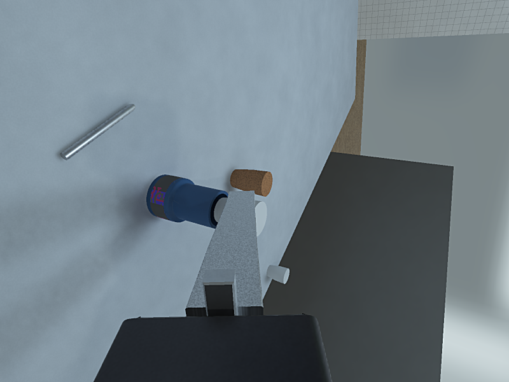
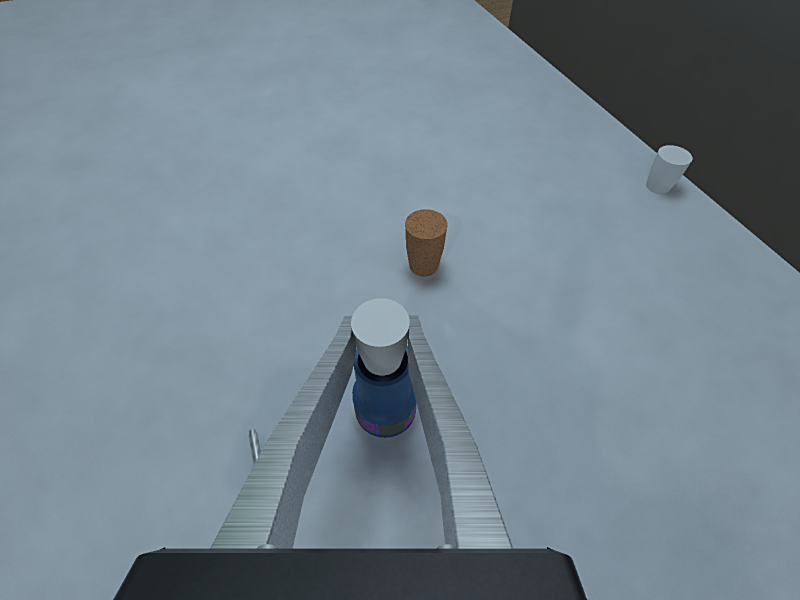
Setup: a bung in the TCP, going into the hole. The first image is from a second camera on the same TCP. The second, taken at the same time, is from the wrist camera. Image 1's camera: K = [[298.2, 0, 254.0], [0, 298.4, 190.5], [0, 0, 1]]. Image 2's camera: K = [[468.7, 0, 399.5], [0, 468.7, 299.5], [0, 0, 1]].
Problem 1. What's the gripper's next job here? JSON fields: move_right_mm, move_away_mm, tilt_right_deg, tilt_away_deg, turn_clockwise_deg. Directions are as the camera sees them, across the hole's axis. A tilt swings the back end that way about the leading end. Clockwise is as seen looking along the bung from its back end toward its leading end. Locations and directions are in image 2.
{"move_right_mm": 0.1, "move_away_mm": 0.0, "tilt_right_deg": 0, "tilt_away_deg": 0, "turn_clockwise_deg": 0}
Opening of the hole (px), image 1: [220, 209]
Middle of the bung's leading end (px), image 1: [221, 210]
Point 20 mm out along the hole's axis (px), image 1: [244, 215]
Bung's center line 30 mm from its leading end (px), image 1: [258, 219]
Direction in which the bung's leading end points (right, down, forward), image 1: [-0.88, -0.18, 0.44]
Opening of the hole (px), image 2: [382, 359]
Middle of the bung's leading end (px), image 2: [382, 358]
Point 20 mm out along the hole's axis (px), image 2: [381, 336]
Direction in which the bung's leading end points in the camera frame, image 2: [0.00, 0.60, 0.80]
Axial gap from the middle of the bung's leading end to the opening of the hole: 1 mm
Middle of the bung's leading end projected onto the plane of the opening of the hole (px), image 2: [382, 359]
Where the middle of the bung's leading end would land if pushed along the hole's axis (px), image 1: [220, 209]
